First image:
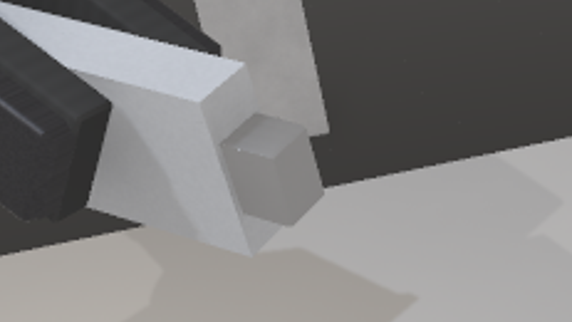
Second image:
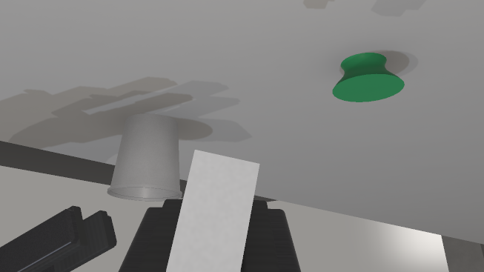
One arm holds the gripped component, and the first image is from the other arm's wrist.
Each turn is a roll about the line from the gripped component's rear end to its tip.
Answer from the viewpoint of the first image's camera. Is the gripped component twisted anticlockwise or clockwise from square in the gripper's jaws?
anticlockwise
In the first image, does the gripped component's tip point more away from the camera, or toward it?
toward
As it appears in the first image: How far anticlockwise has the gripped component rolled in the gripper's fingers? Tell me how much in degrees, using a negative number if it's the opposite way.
12
